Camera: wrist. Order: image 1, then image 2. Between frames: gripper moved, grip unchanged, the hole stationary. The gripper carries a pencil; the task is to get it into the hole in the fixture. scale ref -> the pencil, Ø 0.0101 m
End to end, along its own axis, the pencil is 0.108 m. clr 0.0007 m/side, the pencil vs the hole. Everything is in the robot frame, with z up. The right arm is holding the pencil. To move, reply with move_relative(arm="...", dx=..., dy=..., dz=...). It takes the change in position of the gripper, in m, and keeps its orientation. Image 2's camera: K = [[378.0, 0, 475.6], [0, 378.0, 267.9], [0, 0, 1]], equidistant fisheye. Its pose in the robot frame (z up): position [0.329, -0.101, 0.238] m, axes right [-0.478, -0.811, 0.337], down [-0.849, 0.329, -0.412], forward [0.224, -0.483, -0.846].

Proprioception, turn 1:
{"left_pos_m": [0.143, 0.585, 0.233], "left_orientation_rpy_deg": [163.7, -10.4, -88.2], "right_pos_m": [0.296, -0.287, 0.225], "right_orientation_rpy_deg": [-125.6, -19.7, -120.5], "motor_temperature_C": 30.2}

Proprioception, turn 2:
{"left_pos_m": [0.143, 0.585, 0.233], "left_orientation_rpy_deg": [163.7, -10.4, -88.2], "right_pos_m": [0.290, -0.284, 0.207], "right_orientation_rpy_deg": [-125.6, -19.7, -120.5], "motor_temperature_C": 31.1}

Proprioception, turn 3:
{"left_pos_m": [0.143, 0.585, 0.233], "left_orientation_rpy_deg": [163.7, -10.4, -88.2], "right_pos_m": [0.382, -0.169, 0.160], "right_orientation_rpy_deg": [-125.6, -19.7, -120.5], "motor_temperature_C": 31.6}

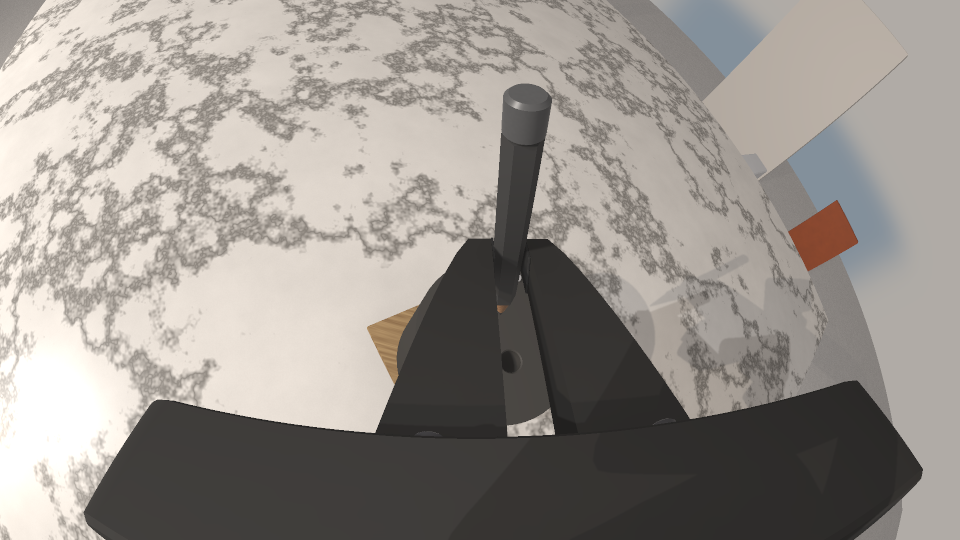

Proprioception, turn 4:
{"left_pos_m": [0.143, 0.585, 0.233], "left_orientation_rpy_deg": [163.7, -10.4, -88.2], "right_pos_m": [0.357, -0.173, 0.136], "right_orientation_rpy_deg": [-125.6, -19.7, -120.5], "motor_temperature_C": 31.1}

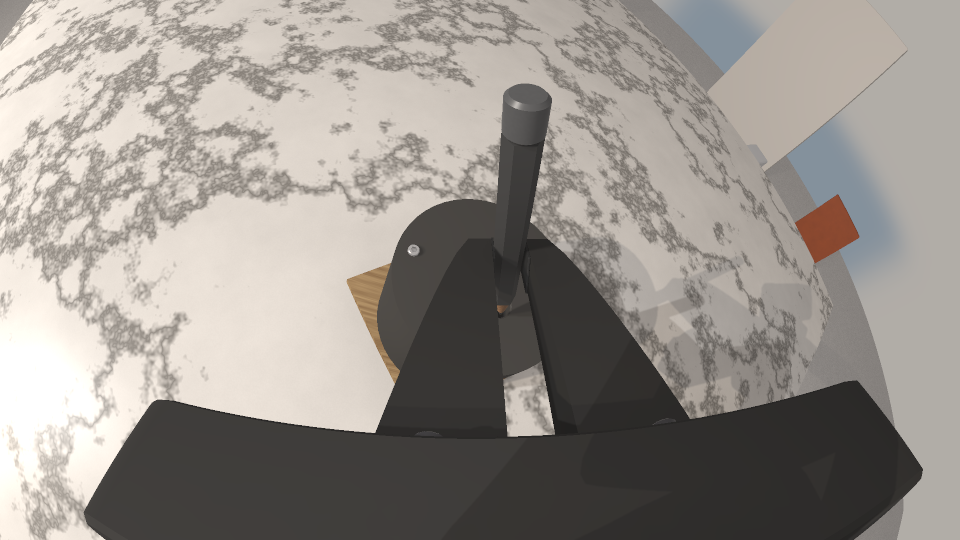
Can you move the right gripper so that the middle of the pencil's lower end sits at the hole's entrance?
move_relative(arm="right", dx=0.004, dy=-0.003, dz=-0.002)
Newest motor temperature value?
31.1 C
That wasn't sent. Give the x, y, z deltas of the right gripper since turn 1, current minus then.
[0.061, 0.114, -0.089]
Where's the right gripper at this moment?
[0.357, -0.173, 0.136]
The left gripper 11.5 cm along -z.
move_relative(arm="left", dx=0.000, dy=0.000, dz=-0.115)
